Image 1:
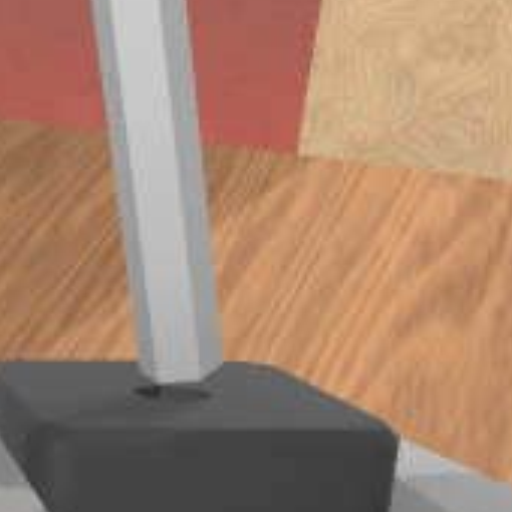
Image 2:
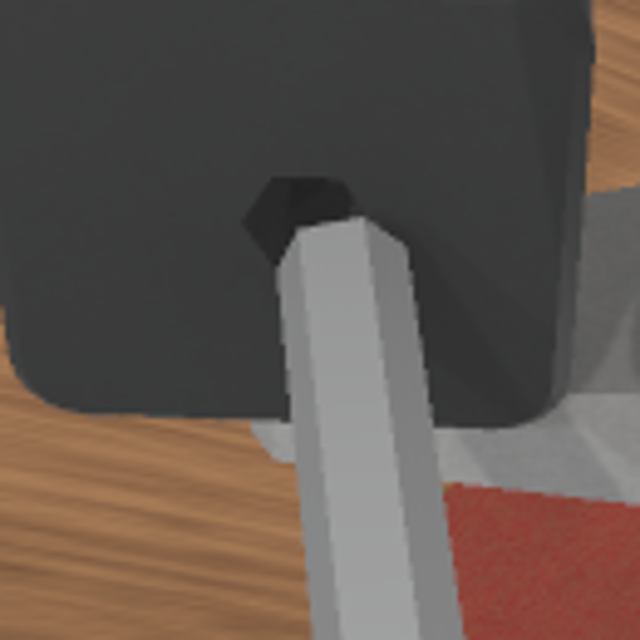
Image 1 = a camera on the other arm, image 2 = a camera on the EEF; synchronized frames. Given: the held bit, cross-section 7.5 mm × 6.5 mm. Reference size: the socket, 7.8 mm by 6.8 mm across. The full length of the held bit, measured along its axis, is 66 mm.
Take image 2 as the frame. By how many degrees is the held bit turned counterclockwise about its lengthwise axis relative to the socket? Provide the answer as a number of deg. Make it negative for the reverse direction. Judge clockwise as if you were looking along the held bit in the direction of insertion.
+10
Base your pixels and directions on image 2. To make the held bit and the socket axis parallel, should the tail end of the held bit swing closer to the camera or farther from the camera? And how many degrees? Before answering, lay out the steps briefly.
Tip at (341, 252)
20 mm back along its center line: (378, 554)
If it were straight, that would be at (309, 494)
The difference has a component of 63.7 px farther from the camera
At about 14.24 px/mm, that's 63.7 / 14.24 = 4.5 mm
Its tail end leans asin(4.5 / 20) = 13° that way, so its tip points closer to the camera
So: closer, 13°
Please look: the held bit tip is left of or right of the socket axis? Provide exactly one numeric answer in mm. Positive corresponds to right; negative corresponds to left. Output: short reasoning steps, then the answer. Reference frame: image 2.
Tip at (341, 252), socket at (308, 225)
Gap along the axis ≈ 2.5 mm
Pushed straight in, it lands at (344, 226)
Its miss has a component of 36.1 px right
Scale that way ≈ 17.21 px/mm
Offset = 36.1 / 17.21 = 2.1 mm
So: +2.1
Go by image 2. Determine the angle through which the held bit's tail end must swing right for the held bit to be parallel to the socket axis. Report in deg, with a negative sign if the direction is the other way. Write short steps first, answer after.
Tip at (341, 252)
20 mm back along its center line: (378, 554)
If it were straight, that would be at (309, 494)
The difference has a component of 78.3 px right
At about 19.83 px/mm, that's 78.3 / 19.83 = 3.9 mm
Its tail end leans asin(3.9 / 20) = 11° that way, so its tip points left
So: -11
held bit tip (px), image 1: (181, 371)
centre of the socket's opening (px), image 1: (172, 393)
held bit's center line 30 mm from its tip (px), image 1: (143, 48)
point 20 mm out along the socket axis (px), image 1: (192, 180)
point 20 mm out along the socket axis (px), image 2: (272, 458)
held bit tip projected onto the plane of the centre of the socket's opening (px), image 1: (179, 397)
